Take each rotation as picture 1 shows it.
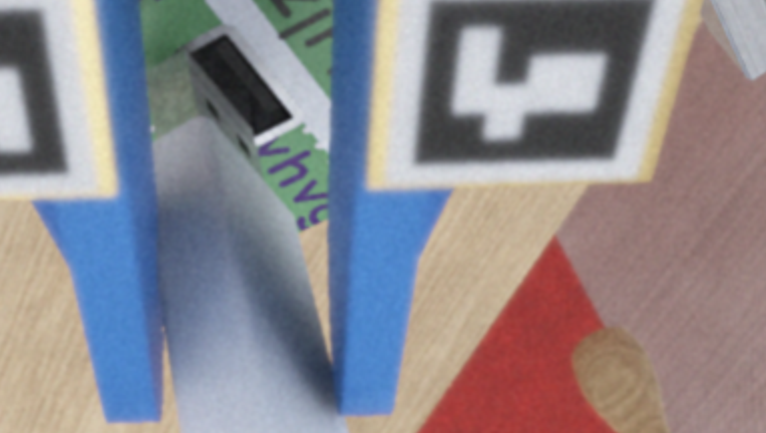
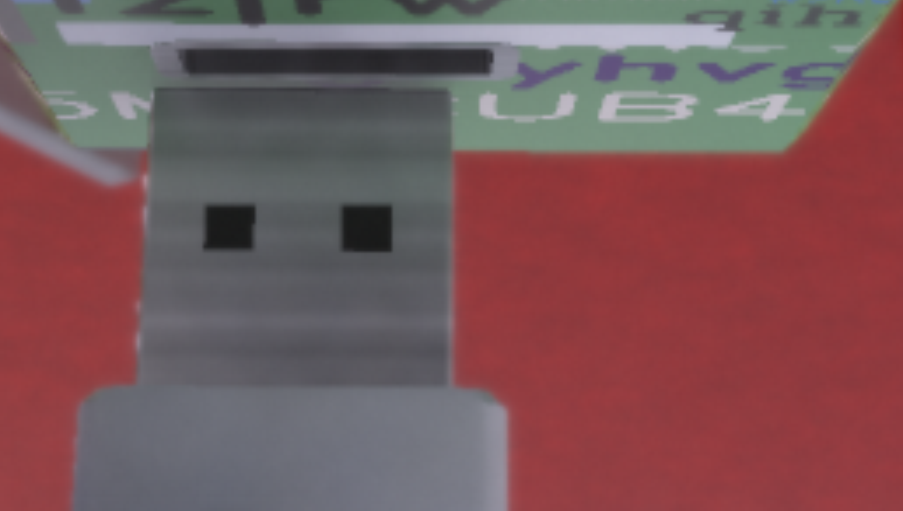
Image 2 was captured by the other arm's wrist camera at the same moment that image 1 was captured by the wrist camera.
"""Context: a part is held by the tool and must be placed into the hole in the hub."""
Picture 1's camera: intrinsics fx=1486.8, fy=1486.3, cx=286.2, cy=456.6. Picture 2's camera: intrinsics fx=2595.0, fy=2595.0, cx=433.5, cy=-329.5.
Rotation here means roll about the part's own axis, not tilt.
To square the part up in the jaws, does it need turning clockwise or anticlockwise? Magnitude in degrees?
Clockwise, 31 degrees

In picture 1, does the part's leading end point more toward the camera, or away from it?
Away
